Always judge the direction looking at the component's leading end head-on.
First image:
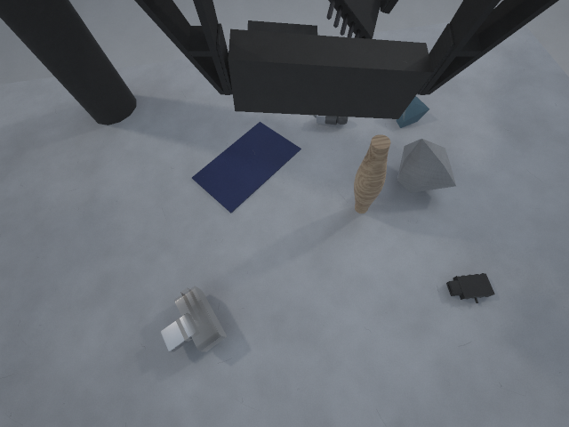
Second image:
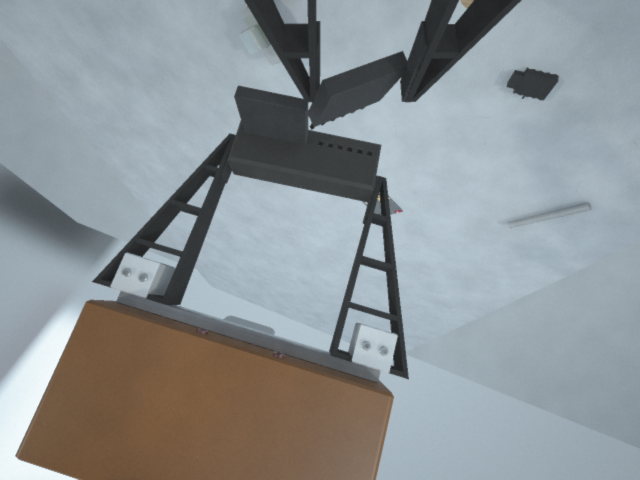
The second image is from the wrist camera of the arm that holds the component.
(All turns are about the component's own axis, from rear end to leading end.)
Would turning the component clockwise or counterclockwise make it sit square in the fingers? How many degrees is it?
26° counterclockwise
